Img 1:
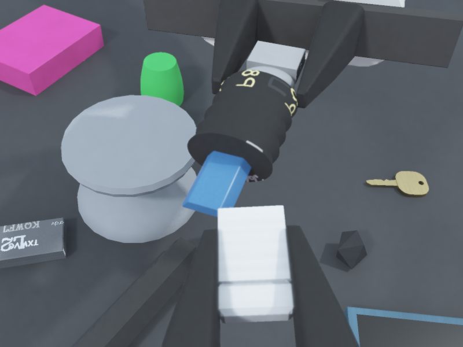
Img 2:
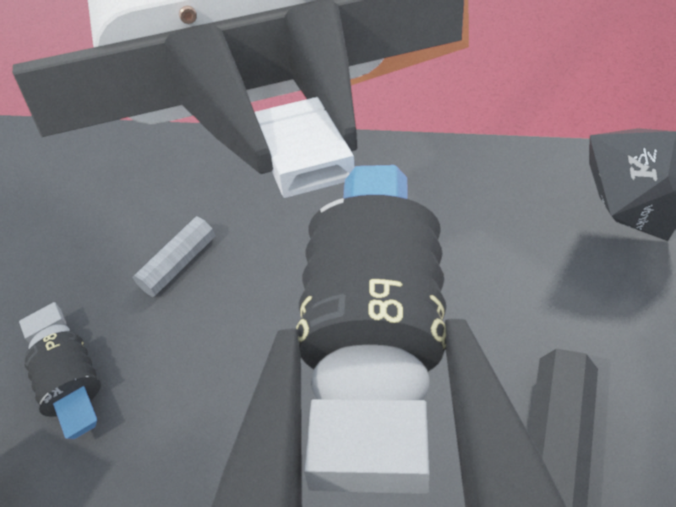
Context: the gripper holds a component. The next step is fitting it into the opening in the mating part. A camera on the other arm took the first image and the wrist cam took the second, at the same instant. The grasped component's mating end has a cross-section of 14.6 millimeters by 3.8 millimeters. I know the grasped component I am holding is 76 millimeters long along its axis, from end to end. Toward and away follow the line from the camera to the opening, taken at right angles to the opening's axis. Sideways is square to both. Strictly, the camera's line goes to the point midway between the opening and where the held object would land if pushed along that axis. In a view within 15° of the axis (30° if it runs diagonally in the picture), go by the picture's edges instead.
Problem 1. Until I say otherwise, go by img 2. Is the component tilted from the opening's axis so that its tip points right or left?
right
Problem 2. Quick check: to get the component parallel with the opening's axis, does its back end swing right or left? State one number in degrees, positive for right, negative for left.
21
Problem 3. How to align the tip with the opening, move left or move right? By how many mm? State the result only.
left, 12 mm
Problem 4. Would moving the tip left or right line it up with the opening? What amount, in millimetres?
left, 12 mm
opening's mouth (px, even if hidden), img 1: (250, 214)
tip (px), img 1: (203, 209)
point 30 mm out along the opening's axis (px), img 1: (246, 134)
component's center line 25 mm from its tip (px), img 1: (234, 147)
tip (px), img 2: (375, 171)
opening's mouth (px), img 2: (318, 176)
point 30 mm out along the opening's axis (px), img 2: (361, 261)
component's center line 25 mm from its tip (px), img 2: (373, 247)
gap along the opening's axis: 3 mm
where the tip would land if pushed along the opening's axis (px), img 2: (371, 165)
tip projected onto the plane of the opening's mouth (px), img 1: (203, 217)
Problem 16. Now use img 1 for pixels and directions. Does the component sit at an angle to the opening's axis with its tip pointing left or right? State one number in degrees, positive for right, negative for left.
-22
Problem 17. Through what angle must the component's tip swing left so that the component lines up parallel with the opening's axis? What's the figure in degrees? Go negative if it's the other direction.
-22
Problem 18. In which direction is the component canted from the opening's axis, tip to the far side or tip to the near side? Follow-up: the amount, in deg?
0°
